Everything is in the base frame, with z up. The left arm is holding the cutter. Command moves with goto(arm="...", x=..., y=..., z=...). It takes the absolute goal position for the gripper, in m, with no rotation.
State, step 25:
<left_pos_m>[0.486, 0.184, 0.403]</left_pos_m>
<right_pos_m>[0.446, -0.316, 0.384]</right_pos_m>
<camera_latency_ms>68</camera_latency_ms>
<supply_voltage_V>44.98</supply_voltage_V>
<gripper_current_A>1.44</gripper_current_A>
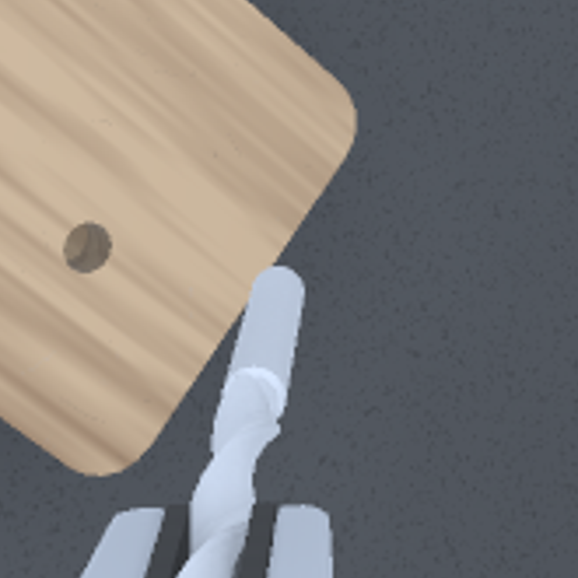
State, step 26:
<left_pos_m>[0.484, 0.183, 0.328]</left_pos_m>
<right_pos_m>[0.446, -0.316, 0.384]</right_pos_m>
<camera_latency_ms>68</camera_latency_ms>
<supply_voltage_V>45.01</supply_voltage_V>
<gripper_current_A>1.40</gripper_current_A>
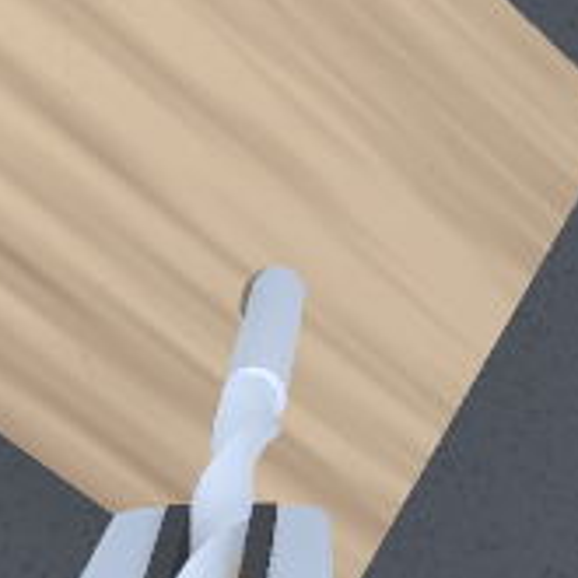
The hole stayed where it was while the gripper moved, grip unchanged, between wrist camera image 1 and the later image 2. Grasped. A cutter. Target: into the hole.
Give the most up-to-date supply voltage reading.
45.01 V

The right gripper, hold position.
goto(arm="right", x=0.446, y=-0.316, z=0.384)
